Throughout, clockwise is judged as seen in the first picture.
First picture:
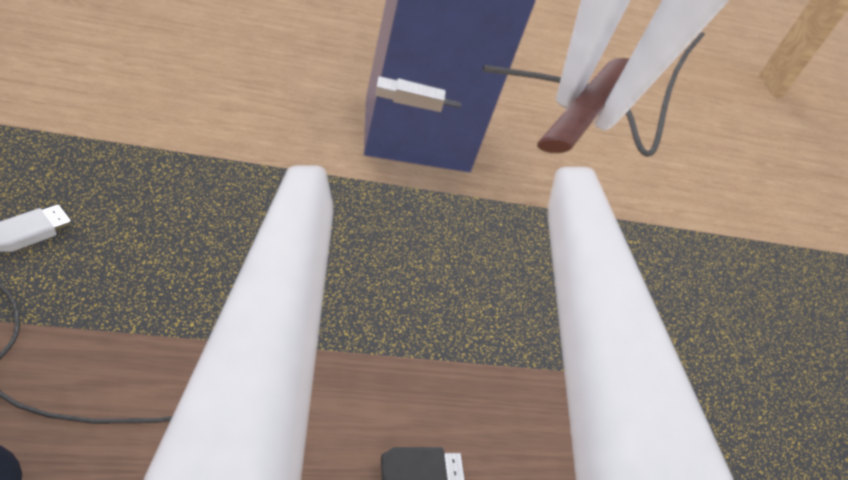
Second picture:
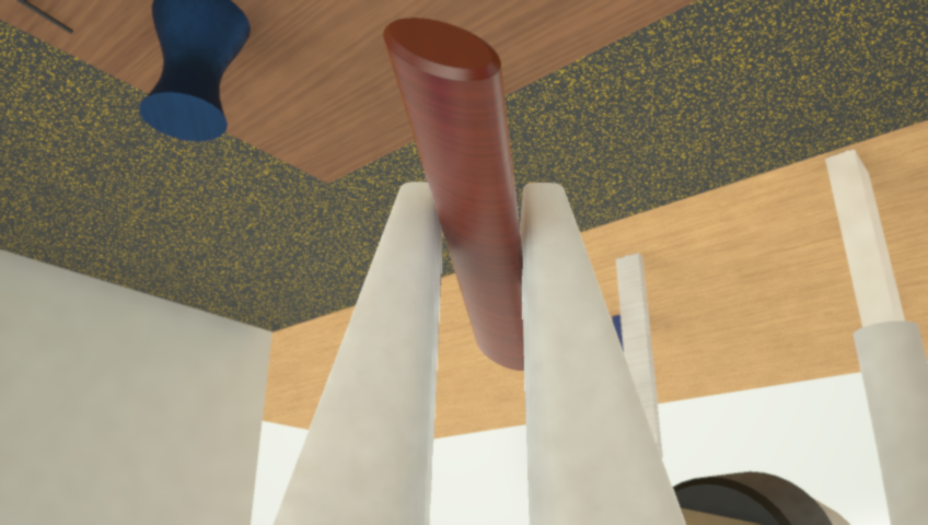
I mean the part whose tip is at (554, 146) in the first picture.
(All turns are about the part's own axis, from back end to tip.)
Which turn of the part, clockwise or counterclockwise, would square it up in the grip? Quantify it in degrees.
clockwise, 31°
